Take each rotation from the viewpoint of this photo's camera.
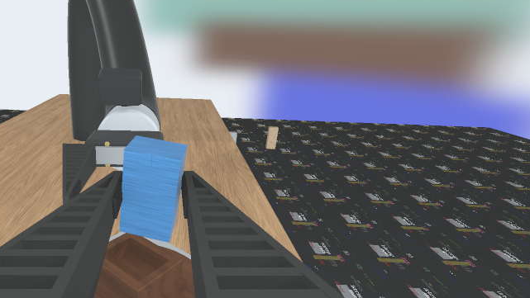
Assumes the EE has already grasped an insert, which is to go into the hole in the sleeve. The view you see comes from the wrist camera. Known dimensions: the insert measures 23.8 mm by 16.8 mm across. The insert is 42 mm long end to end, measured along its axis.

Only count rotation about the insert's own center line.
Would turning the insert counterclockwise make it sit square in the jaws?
yes
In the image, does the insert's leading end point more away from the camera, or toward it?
away
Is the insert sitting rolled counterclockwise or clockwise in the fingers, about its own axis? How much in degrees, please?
12 degrees clockwise
